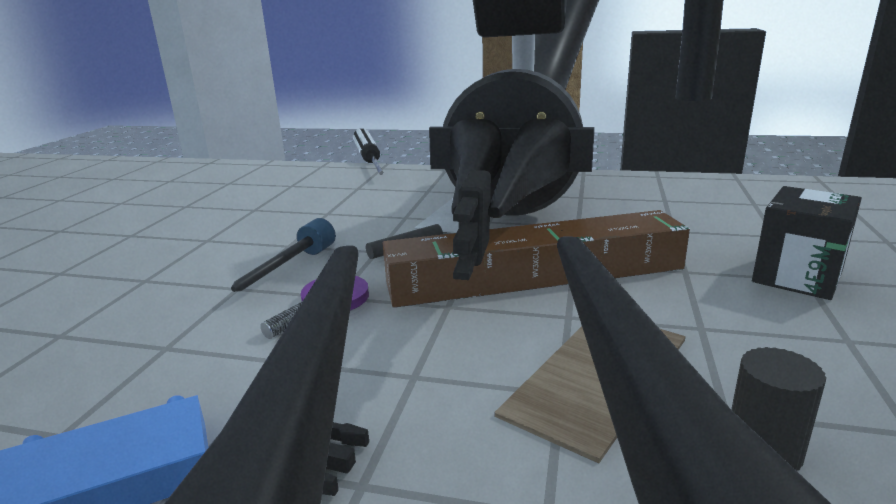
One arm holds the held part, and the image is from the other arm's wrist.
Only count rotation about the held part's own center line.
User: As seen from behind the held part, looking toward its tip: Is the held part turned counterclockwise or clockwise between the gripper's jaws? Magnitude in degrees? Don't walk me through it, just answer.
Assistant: Counterclockwise, 2°
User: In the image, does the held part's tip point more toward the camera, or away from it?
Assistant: Toward
